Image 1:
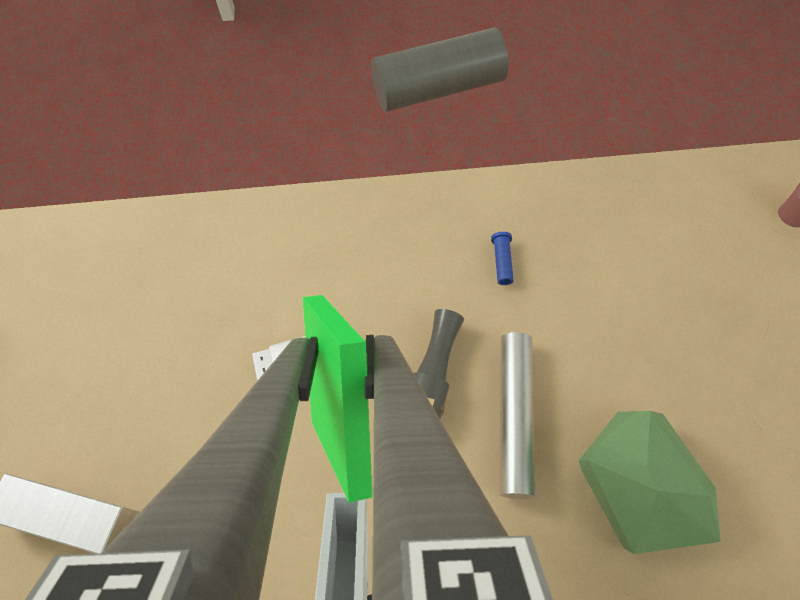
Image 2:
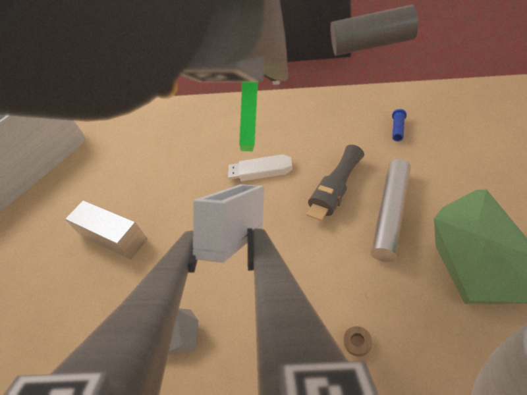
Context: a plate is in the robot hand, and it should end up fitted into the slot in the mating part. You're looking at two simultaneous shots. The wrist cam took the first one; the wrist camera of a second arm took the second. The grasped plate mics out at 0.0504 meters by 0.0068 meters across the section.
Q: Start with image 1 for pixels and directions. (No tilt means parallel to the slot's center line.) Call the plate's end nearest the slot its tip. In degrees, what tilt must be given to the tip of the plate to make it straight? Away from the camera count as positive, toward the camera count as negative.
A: +5.4°
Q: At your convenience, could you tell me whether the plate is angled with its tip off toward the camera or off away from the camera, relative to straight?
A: Toward
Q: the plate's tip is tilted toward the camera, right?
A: yes
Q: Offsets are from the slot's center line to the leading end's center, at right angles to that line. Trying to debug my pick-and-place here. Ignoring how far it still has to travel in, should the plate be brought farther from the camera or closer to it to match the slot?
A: Closer
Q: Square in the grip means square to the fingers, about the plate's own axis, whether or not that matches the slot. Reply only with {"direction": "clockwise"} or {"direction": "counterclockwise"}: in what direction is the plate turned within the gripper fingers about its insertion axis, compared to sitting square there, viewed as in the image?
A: {"direction": "counterclockwise"}
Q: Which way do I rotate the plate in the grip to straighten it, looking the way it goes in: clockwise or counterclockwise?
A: clockwise
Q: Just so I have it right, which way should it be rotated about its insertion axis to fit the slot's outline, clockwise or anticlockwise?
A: Clockwise
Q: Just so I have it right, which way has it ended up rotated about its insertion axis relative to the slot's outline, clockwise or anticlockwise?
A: Anticlockwise
